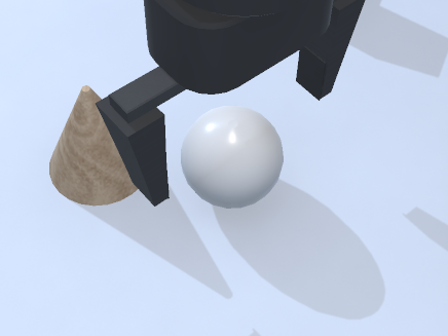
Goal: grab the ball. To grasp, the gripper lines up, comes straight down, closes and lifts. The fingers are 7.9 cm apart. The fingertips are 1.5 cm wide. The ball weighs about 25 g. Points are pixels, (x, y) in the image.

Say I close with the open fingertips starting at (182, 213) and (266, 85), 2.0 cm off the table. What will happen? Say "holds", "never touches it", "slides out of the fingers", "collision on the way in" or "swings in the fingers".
holds
